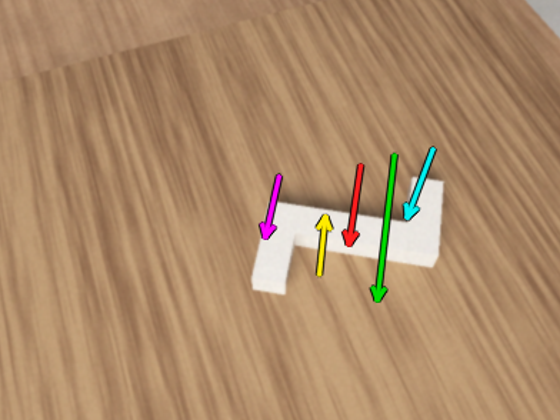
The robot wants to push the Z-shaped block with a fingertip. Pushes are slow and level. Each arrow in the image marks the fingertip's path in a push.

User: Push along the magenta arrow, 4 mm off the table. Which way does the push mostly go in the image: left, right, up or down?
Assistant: down

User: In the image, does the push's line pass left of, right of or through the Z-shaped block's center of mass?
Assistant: Left of it

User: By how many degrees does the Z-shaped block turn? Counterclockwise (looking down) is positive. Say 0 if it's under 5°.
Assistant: 24
